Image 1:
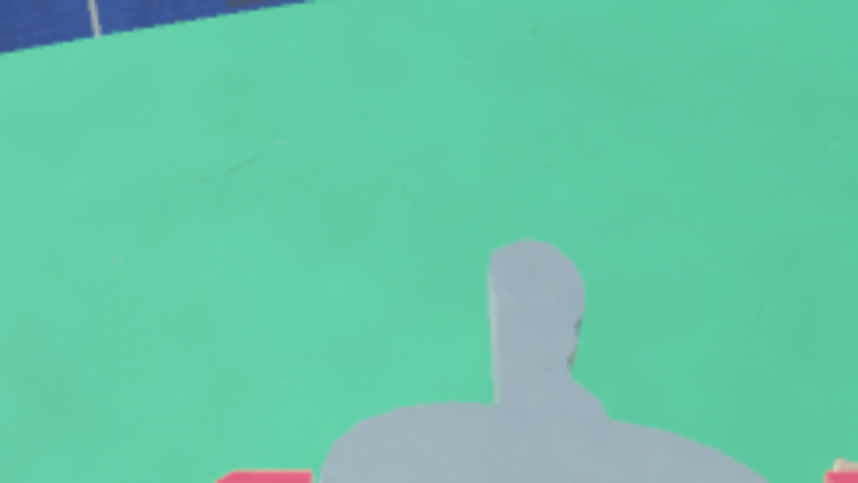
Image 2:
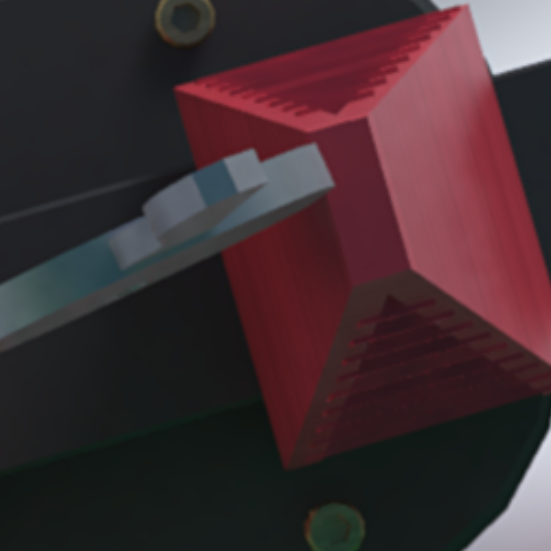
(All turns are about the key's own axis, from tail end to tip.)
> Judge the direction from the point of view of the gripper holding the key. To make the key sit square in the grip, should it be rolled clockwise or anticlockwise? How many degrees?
9° anticlockwise
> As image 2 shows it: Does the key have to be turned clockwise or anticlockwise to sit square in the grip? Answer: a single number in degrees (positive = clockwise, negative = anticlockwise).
9
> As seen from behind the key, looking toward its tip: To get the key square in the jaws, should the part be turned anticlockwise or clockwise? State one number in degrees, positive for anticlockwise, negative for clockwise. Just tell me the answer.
9
